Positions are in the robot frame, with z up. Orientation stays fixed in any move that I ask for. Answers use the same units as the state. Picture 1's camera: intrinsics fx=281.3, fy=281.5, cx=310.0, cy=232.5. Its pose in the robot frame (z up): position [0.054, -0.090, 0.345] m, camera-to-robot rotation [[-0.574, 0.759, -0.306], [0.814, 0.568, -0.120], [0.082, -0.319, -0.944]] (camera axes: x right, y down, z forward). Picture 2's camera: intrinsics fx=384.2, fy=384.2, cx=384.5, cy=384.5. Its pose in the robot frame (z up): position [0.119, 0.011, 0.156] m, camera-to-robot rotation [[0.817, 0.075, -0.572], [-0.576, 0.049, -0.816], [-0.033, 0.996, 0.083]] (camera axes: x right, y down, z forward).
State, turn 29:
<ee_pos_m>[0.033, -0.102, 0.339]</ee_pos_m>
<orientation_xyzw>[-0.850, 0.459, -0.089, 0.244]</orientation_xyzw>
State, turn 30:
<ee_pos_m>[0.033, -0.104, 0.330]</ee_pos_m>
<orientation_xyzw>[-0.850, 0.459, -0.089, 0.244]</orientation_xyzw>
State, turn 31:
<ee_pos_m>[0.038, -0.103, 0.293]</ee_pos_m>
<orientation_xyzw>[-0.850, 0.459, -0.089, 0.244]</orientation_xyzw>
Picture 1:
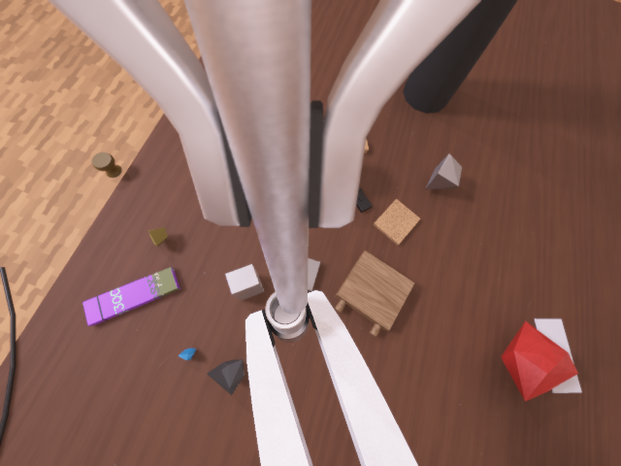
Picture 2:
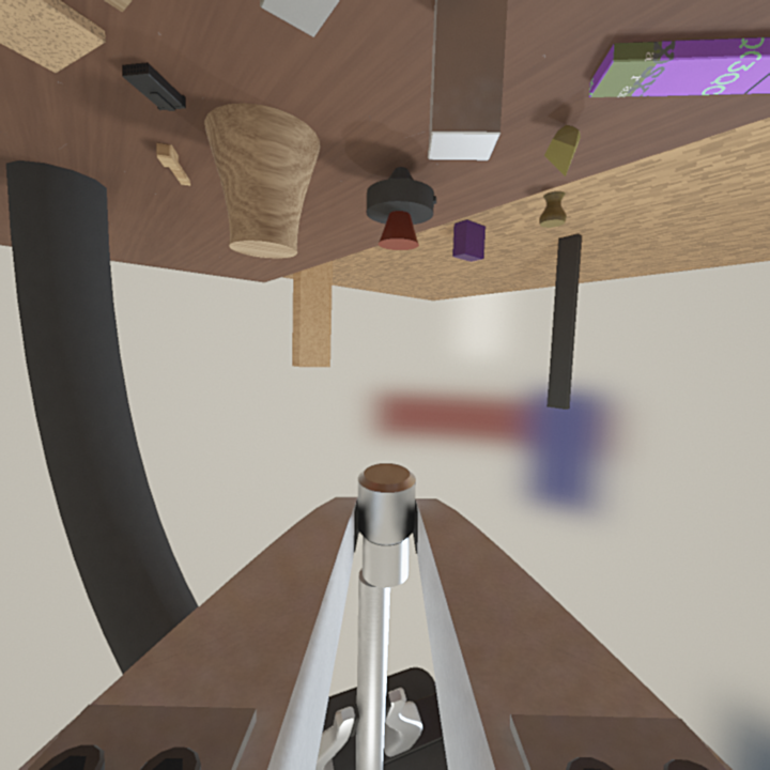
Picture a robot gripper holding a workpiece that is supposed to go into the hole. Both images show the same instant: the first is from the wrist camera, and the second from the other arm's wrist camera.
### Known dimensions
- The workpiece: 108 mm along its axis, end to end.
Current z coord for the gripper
0.293
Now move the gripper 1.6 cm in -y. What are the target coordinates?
[0.038, -0.119, 0.293]
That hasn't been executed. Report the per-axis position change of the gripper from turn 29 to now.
[0.005, -0.001, -0.046]
